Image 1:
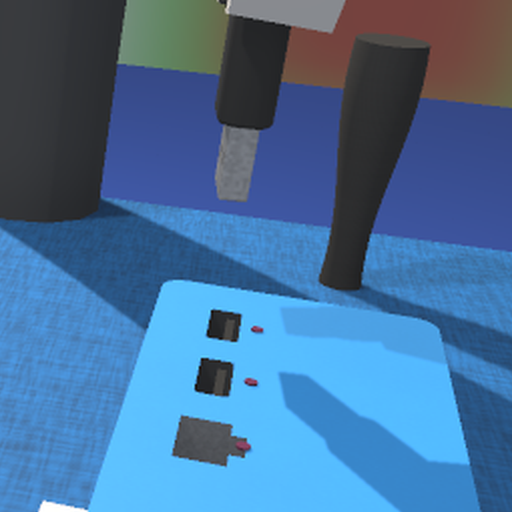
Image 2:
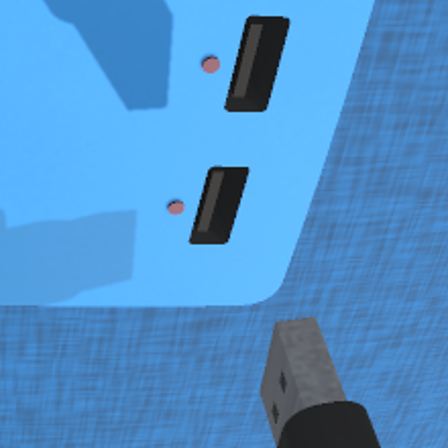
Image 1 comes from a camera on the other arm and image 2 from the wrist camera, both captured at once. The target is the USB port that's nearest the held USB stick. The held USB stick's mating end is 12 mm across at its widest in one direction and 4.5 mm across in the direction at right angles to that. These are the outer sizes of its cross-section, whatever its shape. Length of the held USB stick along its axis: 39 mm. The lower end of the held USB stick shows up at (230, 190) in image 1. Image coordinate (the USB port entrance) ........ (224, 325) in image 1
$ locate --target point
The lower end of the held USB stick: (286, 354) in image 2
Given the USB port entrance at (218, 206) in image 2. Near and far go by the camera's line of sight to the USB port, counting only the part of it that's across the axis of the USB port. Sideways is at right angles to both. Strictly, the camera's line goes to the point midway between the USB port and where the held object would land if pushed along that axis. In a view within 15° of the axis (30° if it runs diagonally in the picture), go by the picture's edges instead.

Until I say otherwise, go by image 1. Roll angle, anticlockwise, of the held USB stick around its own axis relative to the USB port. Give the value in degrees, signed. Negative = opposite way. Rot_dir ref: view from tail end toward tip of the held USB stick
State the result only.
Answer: 7
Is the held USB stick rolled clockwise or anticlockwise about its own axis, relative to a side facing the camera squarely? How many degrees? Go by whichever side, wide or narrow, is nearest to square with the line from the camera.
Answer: 6° anticlockwise
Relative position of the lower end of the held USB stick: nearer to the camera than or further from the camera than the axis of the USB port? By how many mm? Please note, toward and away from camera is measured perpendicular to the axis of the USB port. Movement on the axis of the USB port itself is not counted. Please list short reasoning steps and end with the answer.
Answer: Image 1: tip at (230, 190), USB port at (224, 325)
Image 2: tip at (286, 354), USB port at (218, 206)
Let g be the gap along the axis, d the offset away from image 1's camera, and s the offset to the right in image 1
s ≈ -2.8 mm
In image 1 it looks 21.8 mm out along the axis: 0.92 g + 0.39 d = 21.8
In image 2 it looks 2.0 mm across the axis (right is positive): -0.43 d - 0.9 s = 2.0
Solving: g = 23.2 mm, d = 1.2 mm
Answer: 1.2 mm further
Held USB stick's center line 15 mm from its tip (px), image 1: (246, 99)
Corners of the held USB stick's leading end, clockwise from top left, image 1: (214, 178), (241, 181), (246, 203), (217, 199)
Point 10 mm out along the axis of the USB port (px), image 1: (234, 270)
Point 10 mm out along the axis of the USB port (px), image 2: (237, 263)
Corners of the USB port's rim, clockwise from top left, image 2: (208, 166), (250, 166), (227, 244), (187, 244)
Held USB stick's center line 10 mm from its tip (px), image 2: (310, 426)
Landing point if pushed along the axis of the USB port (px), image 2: (238, 214)
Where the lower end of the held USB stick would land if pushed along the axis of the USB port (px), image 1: (207, 319)
